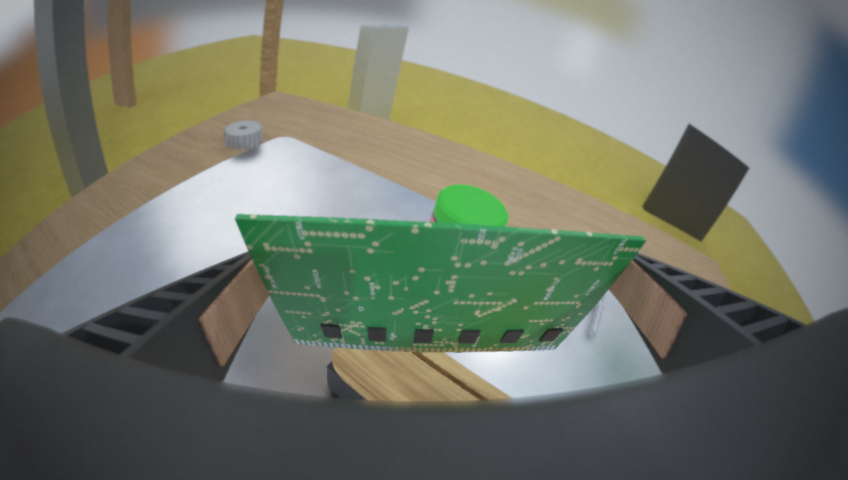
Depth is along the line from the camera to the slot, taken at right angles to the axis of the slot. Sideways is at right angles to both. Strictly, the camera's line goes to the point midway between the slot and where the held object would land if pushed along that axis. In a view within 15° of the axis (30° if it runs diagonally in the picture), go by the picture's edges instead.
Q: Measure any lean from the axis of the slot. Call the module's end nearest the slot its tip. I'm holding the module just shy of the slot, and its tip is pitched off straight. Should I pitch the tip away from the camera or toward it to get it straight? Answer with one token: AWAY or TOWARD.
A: AWAY
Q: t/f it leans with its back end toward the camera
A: false
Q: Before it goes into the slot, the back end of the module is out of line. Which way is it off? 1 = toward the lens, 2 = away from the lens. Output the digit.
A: 2
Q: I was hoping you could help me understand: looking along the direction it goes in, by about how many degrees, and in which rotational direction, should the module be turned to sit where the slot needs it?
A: 37° clockwise
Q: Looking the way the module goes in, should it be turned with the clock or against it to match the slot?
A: With it
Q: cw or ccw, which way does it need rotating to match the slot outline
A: cw
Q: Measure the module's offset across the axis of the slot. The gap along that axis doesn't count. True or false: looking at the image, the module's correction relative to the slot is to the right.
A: True
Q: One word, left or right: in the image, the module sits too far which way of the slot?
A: left
